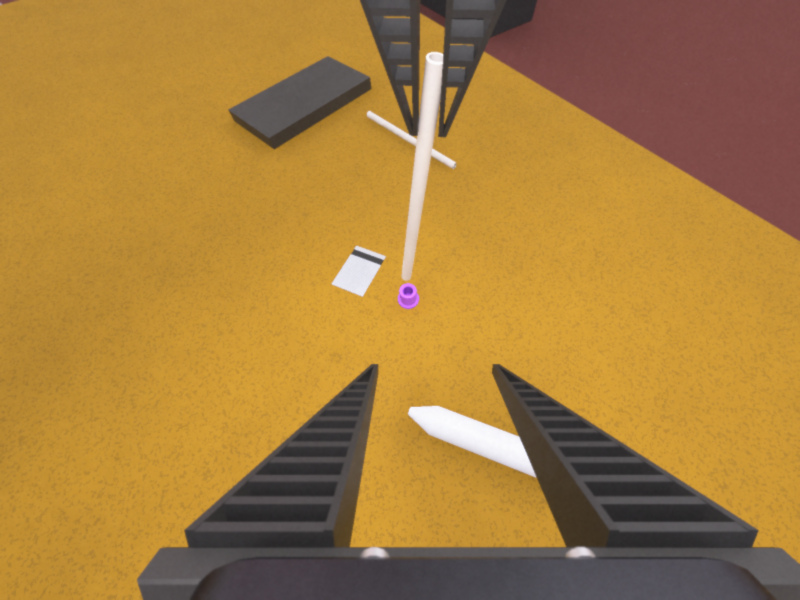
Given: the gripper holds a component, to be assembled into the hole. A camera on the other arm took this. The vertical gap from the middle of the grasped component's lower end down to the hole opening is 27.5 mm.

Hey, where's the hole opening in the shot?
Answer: [407, 290]

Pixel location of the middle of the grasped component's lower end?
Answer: [406, 276]

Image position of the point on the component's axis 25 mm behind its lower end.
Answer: [409, 255]

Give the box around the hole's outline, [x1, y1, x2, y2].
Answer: [402, 286, 413, 295]

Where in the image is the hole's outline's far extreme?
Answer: [407, 286]

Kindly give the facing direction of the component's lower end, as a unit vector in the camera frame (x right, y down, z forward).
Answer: [-0.08, 0.45, 0.89]

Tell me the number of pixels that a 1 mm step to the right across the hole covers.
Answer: 1.3

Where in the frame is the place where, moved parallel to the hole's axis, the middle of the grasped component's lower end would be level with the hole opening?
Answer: [407, 295]

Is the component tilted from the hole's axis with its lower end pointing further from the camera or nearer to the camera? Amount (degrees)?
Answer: 0.9° further

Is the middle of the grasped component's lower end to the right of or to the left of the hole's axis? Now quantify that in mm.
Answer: 0.6 mm left

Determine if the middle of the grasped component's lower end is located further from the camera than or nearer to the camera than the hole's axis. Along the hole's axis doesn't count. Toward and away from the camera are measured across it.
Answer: nearer

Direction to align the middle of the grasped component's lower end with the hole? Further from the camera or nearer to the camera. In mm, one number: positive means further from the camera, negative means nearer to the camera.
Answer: +4.1

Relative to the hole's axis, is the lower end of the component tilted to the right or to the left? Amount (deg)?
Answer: 5.9° left

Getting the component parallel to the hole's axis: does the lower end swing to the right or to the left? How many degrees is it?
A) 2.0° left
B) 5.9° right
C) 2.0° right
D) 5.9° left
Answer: B
